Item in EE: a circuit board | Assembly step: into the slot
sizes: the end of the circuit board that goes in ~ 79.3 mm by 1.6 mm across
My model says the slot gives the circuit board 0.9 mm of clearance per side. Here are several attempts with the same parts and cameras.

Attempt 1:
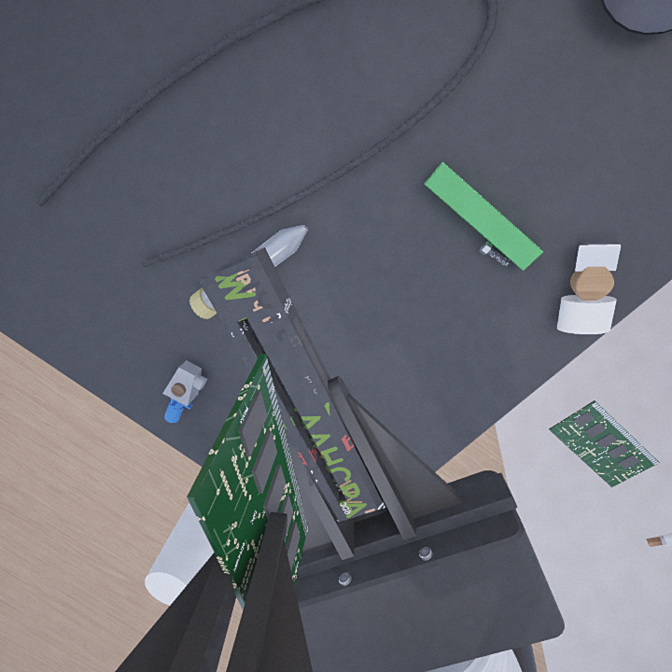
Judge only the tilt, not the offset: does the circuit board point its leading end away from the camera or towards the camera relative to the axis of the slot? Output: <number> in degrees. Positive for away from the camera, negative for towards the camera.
-15
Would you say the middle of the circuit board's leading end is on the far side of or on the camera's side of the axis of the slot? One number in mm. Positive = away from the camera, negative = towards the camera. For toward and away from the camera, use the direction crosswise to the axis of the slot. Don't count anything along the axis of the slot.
-0.6
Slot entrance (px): (296, 419)
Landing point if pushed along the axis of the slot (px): (296, 418)
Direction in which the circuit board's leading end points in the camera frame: [0.17, -0.58, 0.80]

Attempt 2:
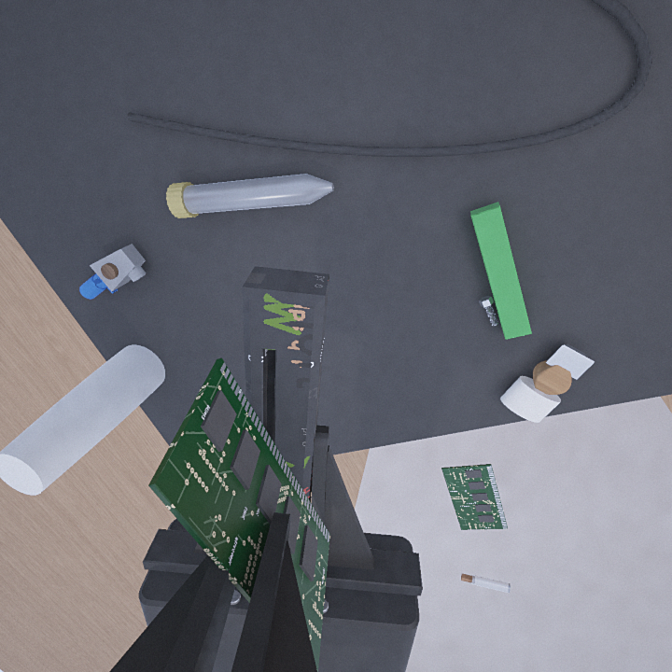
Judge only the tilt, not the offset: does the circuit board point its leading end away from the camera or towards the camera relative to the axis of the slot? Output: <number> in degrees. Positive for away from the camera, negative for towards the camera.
0
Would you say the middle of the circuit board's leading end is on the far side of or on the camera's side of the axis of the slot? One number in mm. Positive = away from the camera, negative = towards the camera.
-1.7
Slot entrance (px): (268, 457)
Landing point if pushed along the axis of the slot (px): (281, 456)
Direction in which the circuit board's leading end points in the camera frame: [0.07, -0.52, 0.85]

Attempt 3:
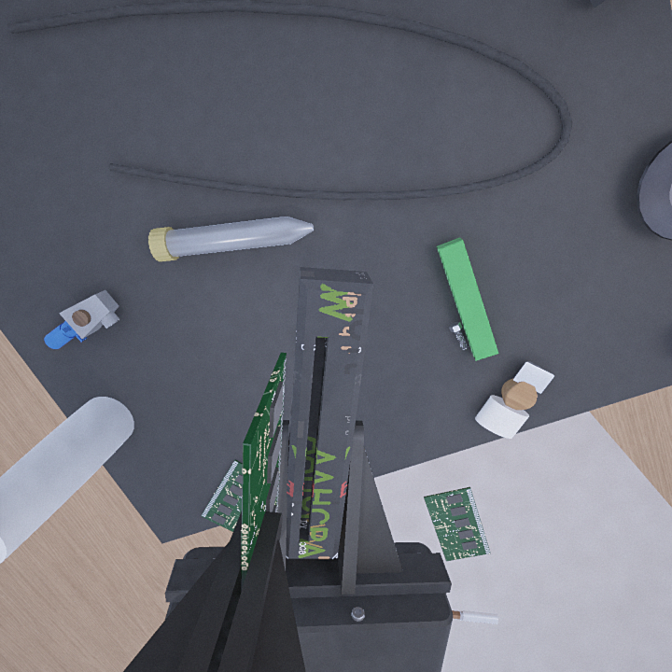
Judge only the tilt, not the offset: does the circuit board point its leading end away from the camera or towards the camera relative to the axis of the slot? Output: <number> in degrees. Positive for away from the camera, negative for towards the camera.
1
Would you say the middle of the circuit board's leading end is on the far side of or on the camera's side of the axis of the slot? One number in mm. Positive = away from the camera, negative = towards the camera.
1.4
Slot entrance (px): (311, 451)
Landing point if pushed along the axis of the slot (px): (278, 455)
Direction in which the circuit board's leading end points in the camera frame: [0.05, -0.38, 0.92]

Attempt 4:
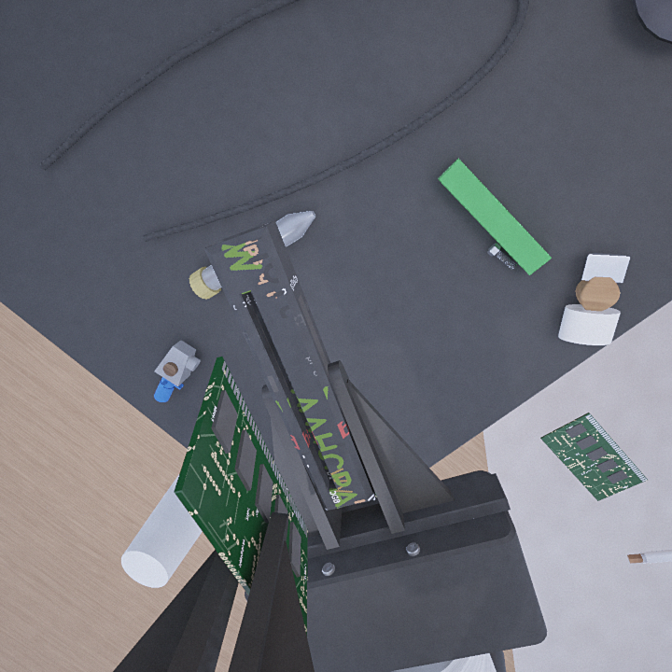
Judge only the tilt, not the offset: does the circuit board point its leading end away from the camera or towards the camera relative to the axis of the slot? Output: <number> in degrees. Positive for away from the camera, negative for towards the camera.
-8
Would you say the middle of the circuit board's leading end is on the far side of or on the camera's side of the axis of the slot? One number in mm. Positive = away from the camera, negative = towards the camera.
9.9
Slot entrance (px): (293, 401)
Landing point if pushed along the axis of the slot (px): (279, 422)
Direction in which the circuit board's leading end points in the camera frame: [-0.05, -0.54, 0.84]
